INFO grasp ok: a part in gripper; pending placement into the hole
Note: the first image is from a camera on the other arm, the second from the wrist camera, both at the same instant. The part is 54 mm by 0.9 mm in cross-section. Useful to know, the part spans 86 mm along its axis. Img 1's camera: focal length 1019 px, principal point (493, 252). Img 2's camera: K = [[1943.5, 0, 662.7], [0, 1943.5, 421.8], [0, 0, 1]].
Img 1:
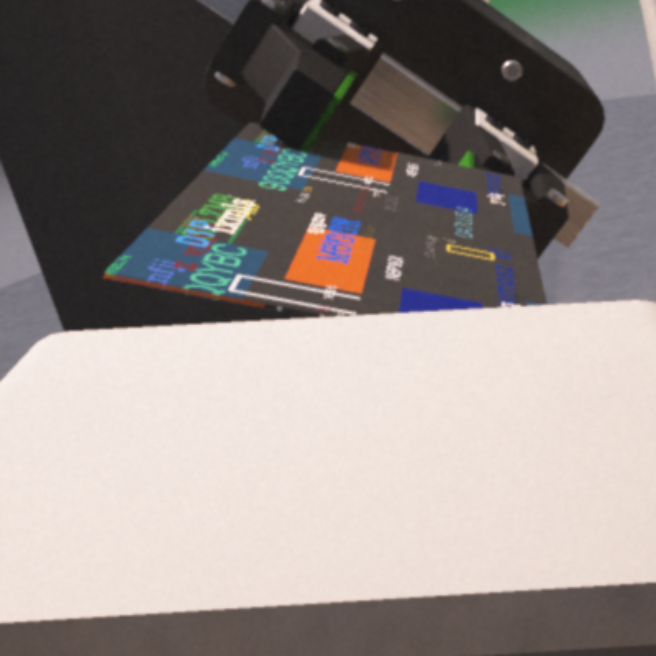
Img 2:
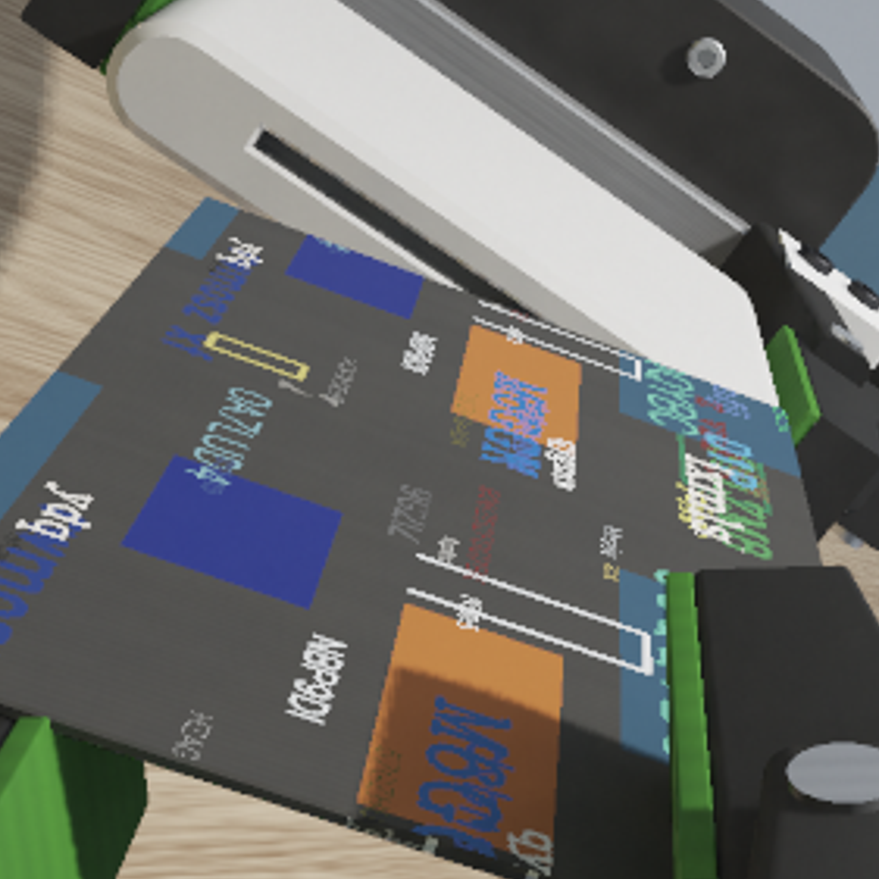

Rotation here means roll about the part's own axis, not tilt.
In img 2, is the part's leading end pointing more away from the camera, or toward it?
away

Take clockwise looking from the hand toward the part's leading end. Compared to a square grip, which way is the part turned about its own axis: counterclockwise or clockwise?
clockwise
